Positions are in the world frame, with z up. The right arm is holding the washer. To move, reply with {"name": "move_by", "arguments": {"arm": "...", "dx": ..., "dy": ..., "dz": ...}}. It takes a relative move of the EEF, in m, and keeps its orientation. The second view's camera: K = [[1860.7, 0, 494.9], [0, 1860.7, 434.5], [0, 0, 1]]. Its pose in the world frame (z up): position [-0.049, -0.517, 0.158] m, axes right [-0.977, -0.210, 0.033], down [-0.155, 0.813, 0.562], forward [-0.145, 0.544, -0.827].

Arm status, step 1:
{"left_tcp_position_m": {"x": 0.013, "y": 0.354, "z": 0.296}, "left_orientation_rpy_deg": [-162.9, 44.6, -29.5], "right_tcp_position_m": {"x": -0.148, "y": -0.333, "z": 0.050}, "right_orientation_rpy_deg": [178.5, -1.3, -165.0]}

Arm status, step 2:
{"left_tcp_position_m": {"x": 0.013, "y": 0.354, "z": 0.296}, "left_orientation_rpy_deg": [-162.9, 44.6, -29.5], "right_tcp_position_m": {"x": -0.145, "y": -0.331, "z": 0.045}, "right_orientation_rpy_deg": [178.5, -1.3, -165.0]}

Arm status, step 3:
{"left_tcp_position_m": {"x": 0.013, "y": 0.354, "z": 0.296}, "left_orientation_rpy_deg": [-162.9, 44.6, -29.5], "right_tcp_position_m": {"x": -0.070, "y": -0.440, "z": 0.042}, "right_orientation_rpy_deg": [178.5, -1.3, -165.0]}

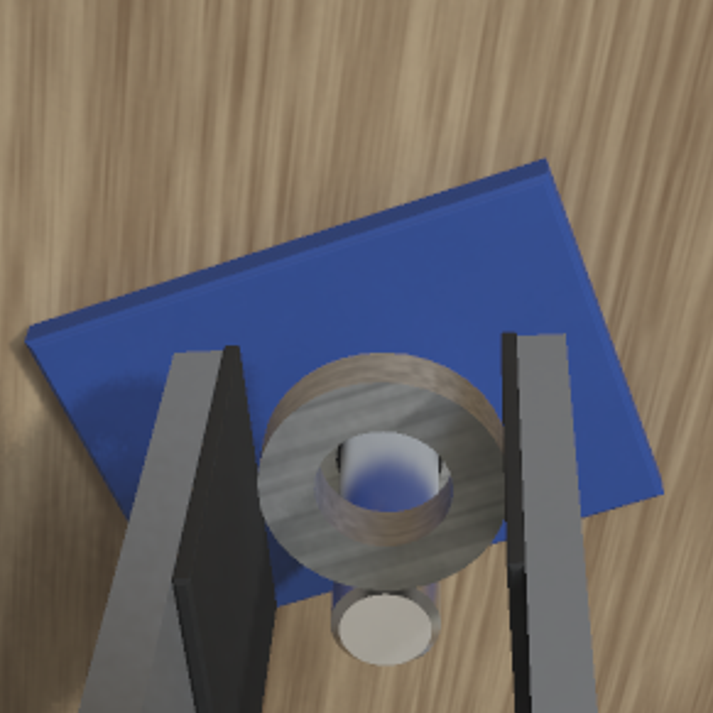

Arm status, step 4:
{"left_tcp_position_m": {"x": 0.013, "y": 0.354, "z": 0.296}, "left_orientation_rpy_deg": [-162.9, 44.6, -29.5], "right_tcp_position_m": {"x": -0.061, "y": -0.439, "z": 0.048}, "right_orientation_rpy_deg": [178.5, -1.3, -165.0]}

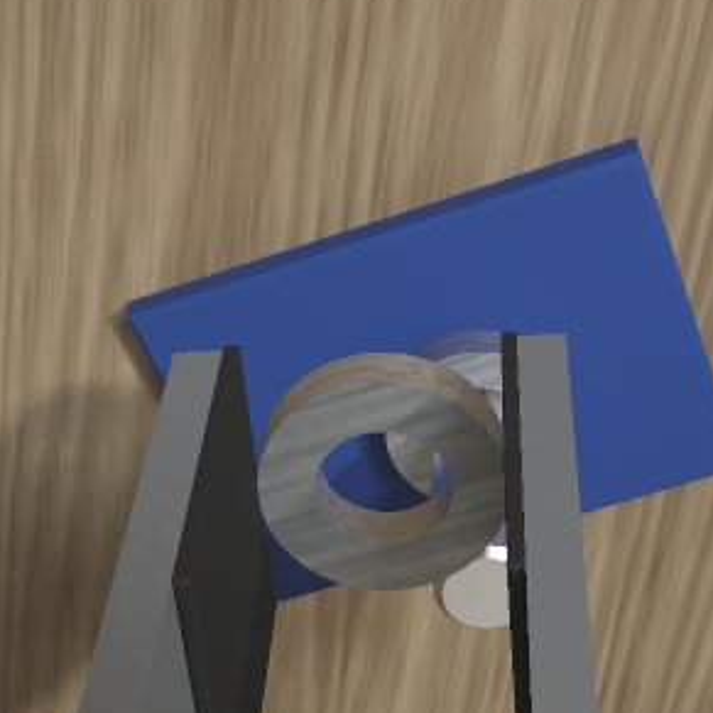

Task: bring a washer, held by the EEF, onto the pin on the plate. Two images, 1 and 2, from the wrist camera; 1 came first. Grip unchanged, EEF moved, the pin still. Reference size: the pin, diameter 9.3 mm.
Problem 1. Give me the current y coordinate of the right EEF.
-0.439
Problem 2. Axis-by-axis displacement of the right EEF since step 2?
{"x": 0.084, "y": -0.108, "z": 0.003}
